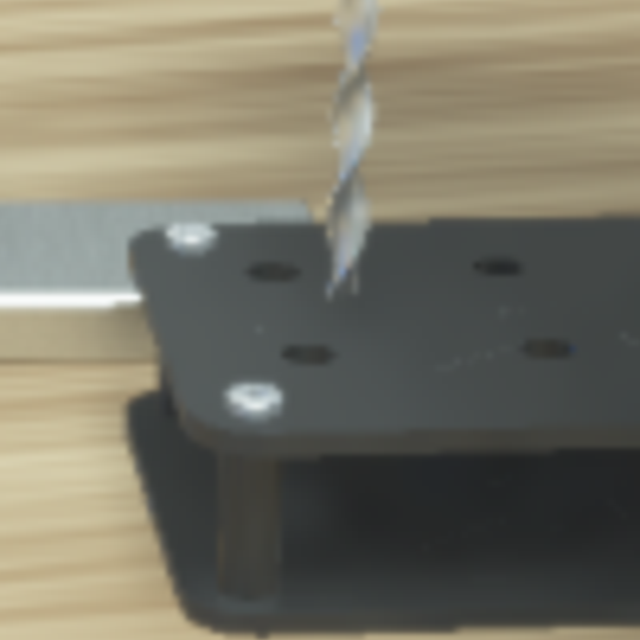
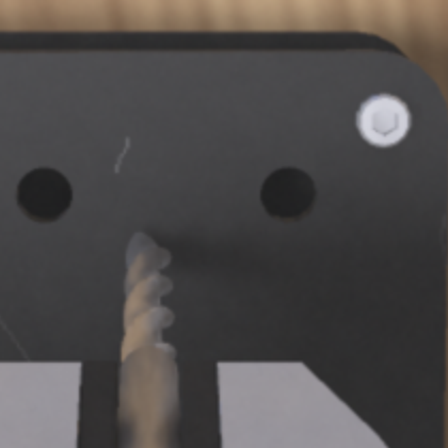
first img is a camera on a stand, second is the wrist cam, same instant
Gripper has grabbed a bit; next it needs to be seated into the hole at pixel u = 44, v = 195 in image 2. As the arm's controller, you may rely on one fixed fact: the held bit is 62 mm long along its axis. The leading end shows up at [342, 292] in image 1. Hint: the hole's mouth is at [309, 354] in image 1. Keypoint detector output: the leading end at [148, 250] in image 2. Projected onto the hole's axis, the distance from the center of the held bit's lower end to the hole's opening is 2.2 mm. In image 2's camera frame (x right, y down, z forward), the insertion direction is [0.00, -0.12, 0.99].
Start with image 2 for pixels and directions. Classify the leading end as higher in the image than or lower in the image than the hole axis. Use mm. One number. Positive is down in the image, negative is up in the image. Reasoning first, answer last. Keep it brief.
Leading end at [148, 250], hole at [44, 195]
Gap along the axis ≈ 2.2 mm
Pushed straight in, it lands at [148, 244]
Its miss has a component of 49.1 px down in the image
Scale that way ≈ 11.94 px/mm
Offset = 49.1 / 11.94 = 4.1 mm
=> 4.1
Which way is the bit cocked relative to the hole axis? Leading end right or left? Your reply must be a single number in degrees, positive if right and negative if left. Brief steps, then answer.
Leading end at [148, 250]
30 mm back along its center line: [148, 354]
If it were straight, that would be at [148, 348]
The difference has a component of 0.5 px right
At about 15.21 px/mm, that's 0.5 / 15.21 = 0.0 mm
Its tail end leans asin(0.0 / 30) = 0° that way
=> 0
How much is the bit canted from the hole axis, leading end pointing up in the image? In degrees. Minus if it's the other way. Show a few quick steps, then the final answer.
Leading end at [148, 250]
30 mm back along its center line: [148, 354]
If it were straight, that would be at [148, 348]
The difference has a component of 5.8 px down in the image
At about 14.83 px/mm, that's 5.8 / 14.83 = 0.4 mm
Its tail end leans asin(0.4 / 30) = 1° that way, so its leading end points up in the image
=> 1
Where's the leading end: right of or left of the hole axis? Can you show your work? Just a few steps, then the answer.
Leading end at [148, 250], hole at [44, 195]
Gap along the axis ≈ 2.2 mm
Pushed straight in, it lands at [148, 244]
Its miss has a component of 104.2 px right
Scale that way ≈ 12.15 px/mm
Offset = 104.2 / 12.15 = 8.6 mm
=> Right
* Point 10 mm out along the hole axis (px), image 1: [313, 239]
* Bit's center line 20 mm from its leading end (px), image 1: [354, 65]
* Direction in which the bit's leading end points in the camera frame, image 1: [-0.05, 0.97, 0.23]
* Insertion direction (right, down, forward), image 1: [-0.04, 0.97, 0.23]
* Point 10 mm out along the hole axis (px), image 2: [37, 219]
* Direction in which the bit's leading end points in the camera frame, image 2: [0.00, -0.13, 0.99]
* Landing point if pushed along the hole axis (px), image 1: [341, 317]
